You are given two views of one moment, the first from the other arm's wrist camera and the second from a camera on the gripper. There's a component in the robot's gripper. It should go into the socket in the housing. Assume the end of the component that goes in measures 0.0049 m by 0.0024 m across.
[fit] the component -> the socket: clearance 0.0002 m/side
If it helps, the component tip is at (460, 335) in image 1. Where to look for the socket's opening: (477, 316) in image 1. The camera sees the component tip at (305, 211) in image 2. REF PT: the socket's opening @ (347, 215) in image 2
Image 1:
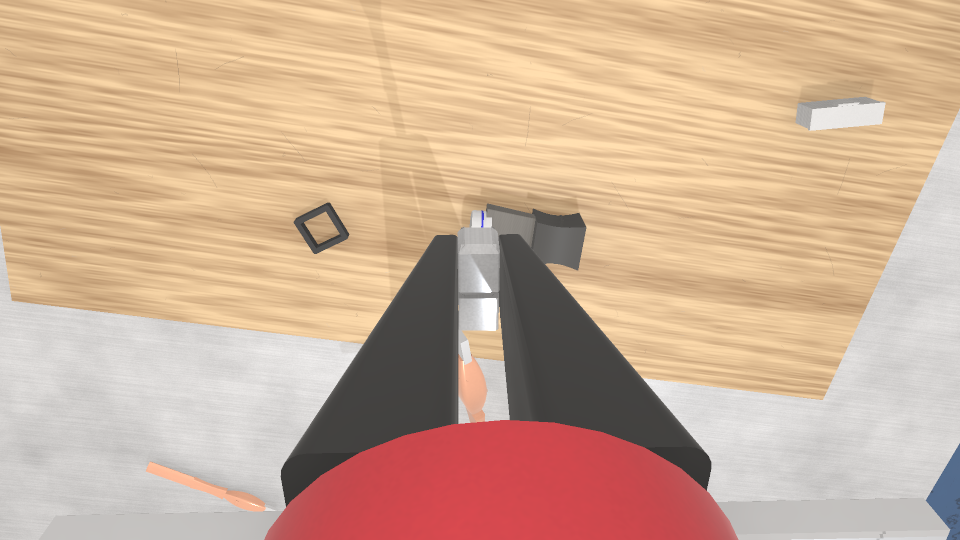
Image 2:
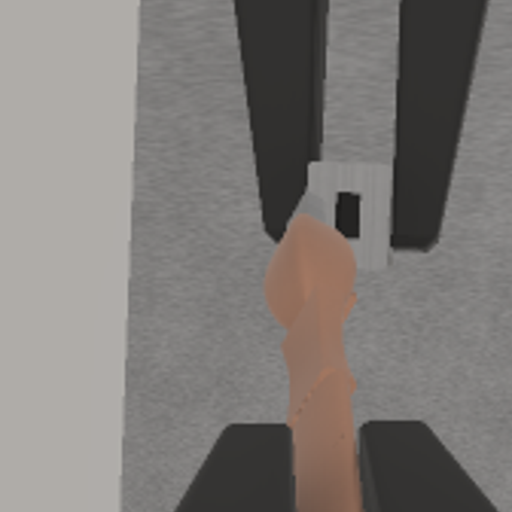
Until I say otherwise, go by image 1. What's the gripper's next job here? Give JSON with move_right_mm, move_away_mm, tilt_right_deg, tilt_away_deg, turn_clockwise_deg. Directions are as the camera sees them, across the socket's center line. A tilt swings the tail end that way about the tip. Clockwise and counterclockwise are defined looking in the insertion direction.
{"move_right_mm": 4.8, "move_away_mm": 0.3, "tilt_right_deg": -6, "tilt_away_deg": -18, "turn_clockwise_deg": -27}
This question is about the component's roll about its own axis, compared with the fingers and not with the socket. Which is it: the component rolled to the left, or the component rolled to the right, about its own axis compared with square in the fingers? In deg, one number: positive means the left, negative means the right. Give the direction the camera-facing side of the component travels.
-29.3
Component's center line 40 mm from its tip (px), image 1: (474, 411)
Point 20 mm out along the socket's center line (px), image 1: (477, 376)
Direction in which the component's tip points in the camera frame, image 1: [-0.09, -0.67, -0.74]
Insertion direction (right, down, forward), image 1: [0.00, -0.87, -0.49]
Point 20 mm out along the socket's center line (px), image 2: (337, 212)
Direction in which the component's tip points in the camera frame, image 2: [-0.04, -0.44, 0.90]
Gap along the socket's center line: 0.59 cm
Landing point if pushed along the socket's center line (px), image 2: (308, 212)
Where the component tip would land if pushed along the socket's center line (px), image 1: (459, 317)
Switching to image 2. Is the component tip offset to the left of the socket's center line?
Yes
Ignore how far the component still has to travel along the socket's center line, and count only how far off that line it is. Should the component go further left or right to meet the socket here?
right
